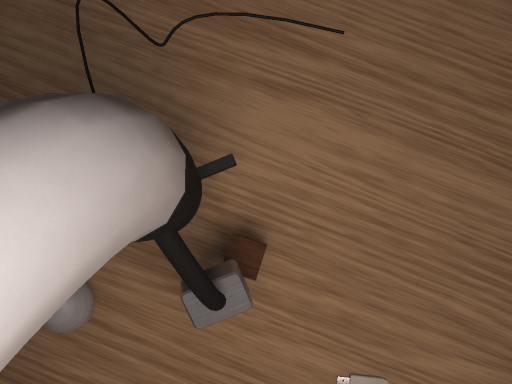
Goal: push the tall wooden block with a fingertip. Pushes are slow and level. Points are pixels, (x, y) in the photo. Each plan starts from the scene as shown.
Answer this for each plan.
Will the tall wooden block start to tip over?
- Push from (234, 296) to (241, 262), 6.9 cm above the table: Yes.
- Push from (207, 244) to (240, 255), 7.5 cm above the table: Yes.
